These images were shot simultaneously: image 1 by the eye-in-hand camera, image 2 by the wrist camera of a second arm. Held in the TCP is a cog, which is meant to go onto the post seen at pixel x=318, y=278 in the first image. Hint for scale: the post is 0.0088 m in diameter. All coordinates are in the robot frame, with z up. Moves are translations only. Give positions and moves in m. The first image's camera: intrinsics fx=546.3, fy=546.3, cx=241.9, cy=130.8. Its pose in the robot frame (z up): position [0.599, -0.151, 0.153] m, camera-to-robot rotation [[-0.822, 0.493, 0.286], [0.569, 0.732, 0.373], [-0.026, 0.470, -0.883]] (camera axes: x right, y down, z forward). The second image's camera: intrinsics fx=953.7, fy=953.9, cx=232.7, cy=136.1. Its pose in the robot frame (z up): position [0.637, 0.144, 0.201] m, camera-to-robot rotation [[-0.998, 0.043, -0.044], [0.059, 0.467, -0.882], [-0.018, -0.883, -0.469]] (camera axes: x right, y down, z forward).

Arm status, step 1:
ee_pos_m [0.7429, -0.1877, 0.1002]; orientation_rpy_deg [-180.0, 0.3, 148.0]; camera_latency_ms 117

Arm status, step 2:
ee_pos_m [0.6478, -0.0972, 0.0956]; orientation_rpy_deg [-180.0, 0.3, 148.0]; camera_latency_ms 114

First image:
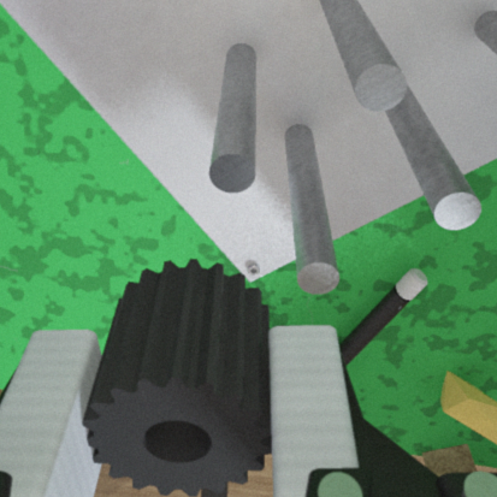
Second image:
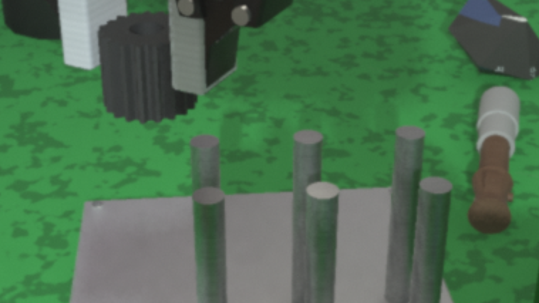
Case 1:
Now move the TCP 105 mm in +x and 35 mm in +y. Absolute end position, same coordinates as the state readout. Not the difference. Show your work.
Now at [0.6478, -0.0972, 0.0956]
Move by [0.1050, 0.0350, 0.0000]
x: 0.6478 + 0.1050 = 0.7528
y: -0.0972 + 0.0350 = -0.0622
z: 0.0956 + 0.0000 = 0.0956
=> [0.7528, -0.0622, 0.0956]

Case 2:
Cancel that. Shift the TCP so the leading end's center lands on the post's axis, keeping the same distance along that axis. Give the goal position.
[0.6330, -0.0768, 0.0956]
